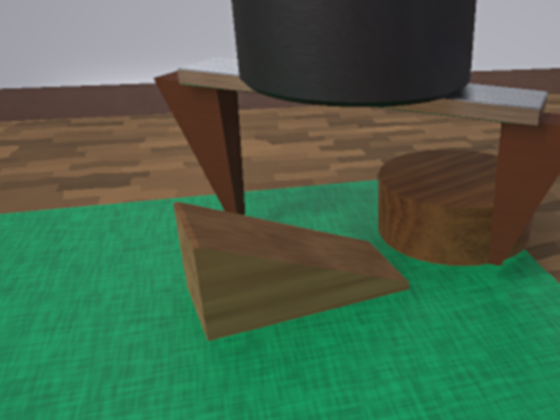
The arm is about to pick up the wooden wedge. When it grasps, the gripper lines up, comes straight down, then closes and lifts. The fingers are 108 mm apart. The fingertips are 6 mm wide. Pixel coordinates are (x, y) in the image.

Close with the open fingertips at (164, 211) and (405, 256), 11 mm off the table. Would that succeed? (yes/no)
no
